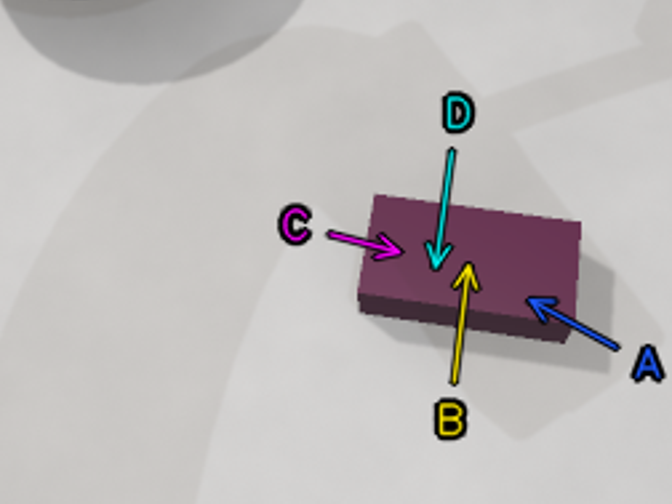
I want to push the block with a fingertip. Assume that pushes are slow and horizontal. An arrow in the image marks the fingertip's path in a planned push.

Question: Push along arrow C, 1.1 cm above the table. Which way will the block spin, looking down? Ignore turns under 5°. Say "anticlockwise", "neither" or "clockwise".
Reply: neither
